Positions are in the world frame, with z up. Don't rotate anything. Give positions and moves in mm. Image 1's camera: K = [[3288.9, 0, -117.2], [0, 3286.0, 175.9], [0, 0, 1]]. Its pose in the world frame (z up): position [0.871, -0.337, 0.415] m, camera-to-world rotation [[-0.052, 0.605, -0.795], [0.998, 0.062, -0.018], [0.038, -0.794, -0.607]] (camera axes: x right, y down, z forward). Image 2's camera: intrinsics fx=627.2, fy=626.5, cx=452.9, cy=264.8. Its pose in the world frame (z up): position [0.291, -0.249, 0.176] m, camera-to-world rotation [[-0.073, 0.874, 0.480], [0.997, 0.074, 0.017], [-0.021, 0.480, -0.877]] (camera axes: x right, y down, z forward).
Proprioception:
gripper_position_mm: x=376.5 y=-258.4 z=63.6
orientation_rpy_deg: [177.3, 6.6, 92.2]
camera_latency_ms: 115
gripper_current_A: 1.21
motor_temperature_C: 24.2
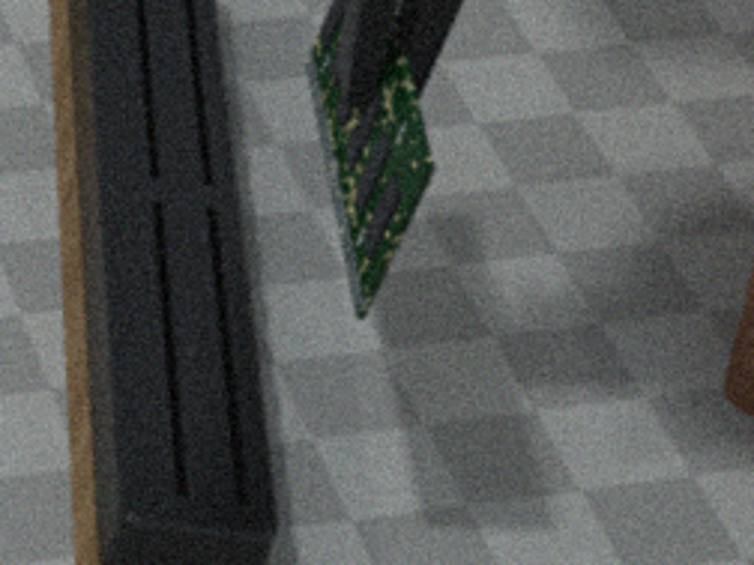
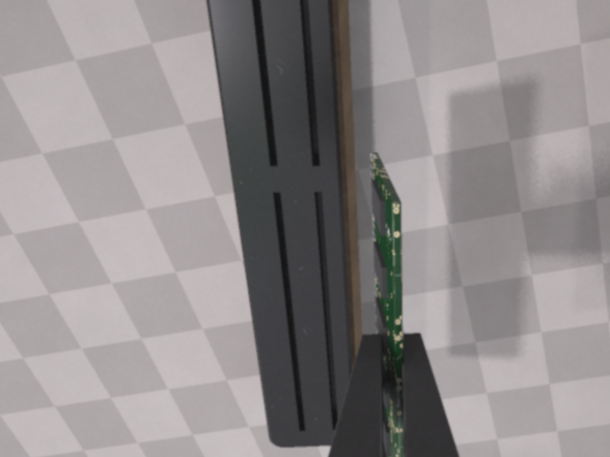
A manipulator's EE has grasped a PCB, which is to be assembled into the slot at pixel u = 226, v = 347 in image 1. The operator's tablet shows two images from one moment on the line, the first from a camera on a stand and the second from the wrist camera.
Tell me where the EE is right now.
x=376.5 y=-258.4 z=63.6
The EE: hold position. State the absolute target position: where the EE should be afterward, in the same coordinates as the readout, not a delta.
x=376.5 y=-258.4 z=63.6
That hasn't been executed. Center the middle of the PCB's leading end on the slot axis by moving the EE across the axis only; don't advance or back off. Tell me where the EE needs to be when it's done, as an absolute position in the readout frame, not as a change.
x=396.5 y=-273.4 z=65.4
